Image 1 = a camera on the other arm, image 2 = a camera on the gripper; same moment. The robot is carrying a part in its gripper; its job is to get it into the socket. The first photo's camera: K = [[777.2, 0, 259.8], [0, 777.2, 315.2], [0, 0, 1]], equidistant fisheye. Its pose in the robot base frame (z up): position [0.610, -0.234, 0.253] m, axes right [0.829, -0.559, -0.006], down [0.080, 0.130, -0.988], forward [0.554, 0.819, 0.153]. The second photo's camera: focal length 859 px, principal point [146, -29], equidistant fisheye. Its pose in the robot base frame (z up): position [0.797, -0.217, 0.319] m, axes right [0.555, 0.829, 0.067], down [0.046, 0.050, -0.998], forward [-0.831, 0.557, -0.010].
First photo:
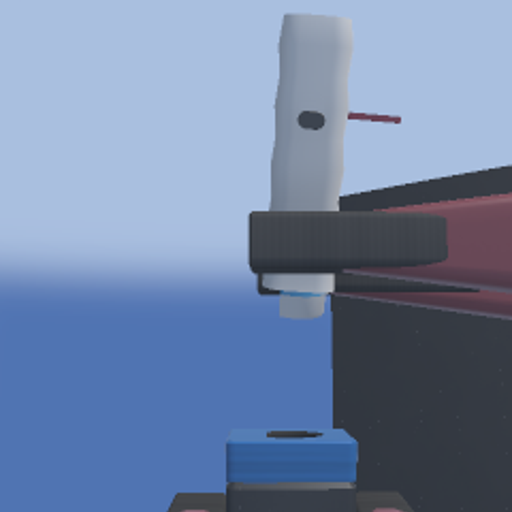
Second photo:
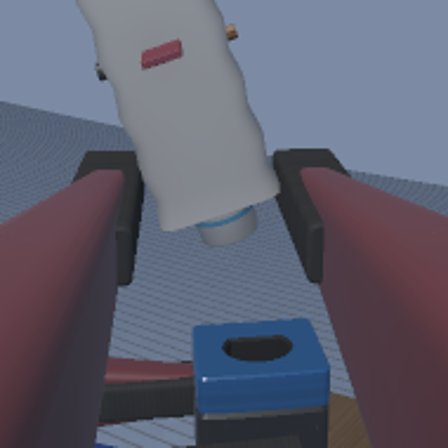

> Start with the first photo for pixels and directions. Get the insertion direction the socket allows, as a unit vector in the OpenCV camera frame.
[0.00, 1.00, -0.05]
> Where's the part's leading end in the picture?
[295, 311]
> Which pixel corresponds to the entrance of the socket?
[289, 434]
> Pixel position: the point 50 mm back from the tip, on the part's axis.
[316, 25]
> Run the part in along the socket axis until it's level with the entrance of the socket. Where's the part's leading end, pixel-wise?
[295, 437]
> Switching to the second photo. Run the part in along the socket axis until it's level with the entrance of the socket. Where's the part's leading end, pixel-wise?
[232, 350]
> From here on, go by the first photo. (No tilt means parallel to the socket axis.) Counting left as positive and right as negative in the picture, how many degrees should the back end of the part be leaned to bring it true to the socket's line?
4°
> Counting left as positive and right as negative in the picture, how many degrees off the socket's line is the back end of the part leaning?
-4°
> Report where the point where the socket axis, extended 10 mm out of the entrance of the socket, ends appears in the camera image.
[289, 379]
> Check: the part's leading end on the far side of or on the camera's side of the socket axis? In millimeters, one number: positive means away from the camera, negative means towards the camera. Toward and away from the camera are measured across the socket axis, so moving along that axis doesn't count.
-4.4
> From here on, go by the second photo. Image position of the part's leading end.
[231, 233]
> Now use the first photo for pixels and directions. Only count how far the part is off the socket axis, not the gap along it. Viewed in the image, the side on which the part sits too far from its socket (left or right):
Right
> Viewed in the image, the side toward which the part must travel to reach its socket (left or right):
Left
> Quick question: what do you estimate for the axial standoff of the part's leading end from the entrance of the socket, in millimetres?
22.2 mm
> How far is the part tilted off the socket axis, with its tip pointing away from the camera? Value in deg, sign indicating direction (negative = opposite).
+17
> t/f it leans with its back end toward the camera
true
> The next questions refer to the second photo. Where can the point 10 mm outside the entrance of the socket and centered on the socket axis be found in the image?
[257, 295]
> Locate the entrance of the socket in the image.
[257, 346]
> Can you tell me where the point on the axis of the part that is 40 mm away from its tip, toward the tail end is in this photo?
[151, 12]
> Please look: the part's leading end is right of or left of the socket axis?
left
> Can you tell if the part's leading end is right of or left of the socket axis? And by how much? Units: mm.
left, 4.4 mm
